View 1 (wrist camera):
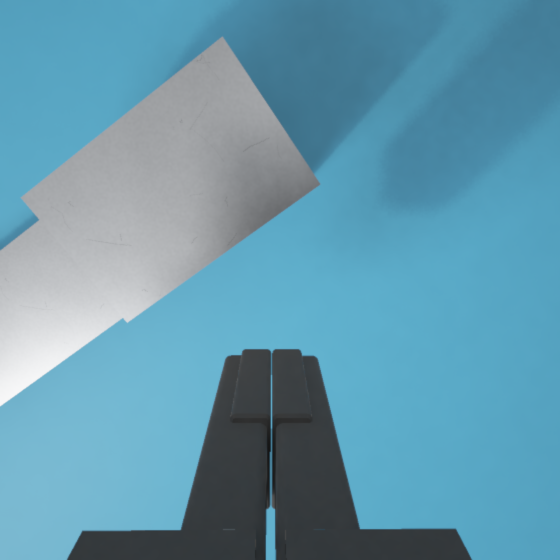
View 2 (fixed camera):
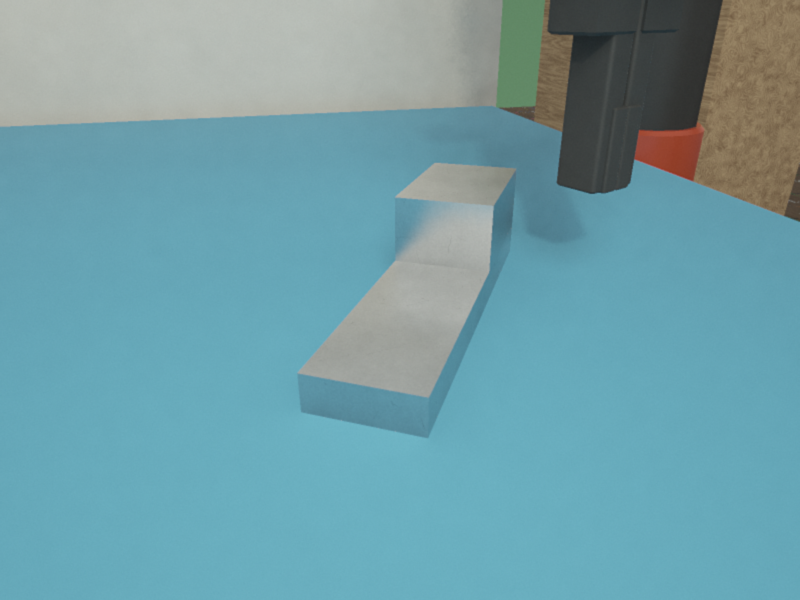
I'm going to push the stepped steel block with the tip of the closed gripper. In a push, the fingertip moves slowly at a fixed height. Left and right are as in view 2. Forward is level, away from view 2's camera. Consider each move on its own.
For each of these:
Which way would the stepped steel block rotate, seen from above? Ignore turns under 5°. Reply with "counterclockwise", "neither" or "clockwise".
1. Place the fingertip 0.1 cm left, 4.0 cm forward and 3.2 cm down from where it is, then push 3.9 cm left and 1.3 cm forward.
counterclockwise
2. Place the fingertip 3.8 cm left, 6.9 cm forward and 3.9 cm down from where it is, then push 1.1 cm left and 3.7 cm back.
neither
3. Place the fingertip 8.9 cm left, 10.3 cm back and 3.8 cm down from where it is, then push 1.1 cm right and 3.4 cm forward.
neither
